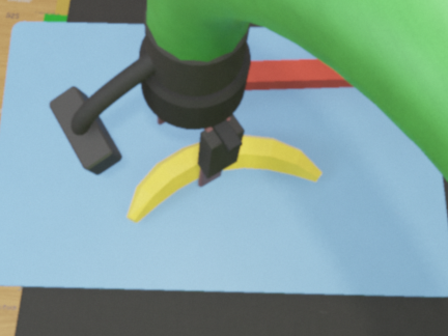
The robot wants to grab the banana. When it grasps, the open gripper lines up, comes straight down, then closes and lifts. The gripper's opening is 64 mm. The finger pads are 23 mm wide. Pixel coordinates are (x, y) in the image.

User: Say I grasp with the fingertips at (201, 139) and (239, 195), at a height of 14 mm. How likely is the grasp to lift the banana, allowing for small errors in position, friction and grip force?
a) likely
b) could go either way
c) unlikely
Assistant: b
